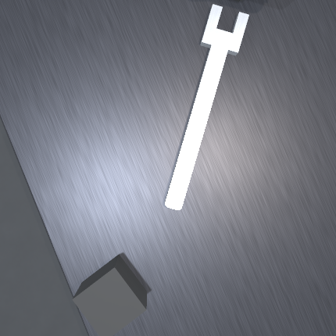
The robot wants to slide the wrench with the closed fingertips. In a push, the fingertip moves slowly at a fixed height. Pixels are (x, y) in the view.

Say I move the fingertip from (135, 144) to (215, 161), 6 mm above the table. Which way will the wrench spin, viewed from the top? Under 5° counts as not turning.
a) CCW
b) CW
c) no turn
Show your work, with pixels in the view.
In the view, it goes mostly right.
The center of mass is at (203, 100).
The push's line passes below the center of mass.
Pushing right, below the center of mass, turns it counterclockwise.
Answer: a
